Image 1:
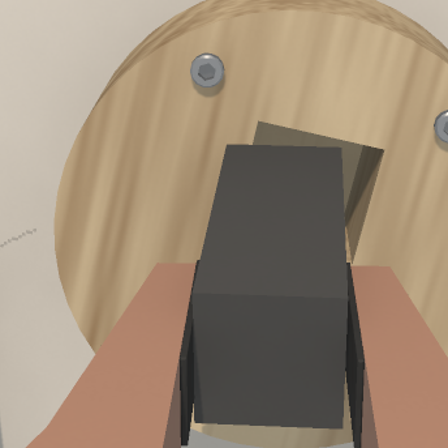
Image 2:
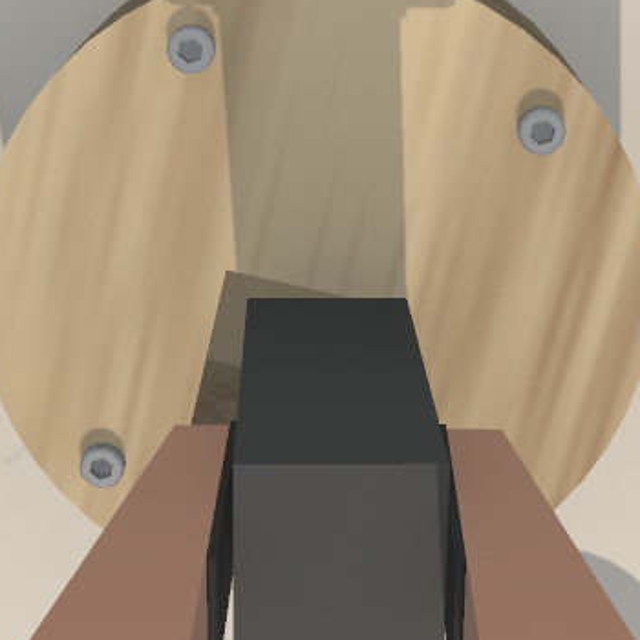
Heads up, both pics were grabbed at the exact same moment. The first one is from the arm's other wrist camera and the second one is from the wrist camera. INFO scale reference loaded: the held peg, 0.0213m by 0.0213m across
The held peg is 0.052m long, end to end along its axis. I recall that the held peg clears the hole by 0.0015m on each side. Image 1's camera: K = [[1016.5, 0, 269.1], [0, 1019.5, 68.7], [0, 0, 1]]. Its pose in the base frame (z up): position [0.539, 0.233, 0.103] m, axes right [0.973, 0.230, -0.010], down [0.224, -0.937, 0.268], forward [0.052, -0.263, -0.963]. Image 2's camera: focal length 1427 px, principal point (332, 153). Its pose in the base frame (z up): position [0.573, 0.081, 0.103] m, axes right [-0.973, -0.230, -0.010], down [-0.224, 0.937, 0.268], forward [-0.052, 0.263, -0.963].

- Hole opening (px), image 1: (306, 194)
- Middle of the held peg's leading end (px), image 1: (283, 198)
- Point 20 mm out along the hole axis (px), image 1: (309, 239)
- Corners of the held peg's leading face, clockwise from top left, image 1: (226, 144), (341, 147), (338, 250), (227, 246)
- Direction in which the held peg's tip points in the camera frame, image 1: [0.05, -0.32, 0.95]
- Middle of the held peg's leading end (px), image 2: (326, 373)
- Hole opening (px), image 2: (294, 371)
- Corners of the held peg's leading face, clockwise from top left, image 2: (247, 297), (406, 297), (403, 446), (247, 446)
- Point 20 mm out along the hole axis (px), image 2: (288, 438)
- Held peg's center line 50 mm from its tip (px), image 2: (339, 553)
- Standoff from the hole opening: 1.2 mm
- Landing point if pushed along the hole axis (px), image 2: (326, 369)
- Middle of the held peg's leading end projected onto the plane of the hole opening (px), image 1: (283, 195)
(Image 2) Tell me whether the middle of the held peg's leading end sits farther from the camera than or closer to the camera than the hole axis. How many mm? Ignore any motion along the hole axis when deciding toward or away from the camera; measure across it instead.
Closer, 0.5 mm
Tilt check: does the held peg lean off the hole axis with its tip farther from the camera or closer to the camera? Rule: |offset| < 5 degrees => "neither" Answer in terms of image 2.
neither
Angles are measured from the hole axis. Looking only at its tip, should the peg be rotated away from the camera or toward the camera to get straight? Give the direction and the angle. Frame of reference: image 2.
Toward the camera, 3°
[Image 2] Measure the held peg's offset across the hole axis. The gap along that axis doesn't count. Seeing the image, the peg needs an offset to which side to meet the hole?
The left
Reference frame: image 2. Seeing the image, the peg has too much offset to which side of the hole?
The right
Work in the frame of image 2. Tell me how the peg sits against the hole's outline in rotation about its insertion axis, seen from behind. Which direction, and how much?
Counterclockwise, 13 degrees
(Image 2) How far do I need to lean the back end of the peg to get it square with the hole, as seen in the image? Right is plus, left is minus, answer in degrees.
-2°
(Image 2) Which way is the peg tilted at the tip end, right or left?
Left
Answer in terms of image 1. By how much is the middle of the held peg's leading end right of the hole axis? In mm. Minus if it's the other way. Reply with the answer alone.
-4.4
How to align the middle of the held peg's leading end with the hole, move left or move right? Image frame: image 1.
Right
